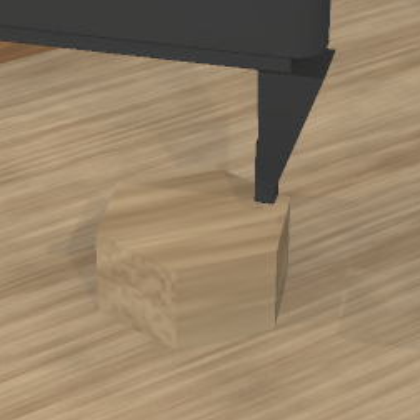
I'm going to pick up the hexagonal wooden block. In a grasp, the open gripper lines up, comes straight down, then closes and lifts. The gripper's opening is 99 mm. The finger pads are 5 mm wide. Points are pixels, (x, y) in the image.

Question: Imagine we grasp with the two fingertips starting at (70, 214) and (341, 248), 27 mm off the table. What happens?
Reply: It's held firmly, and lifts cleanly.
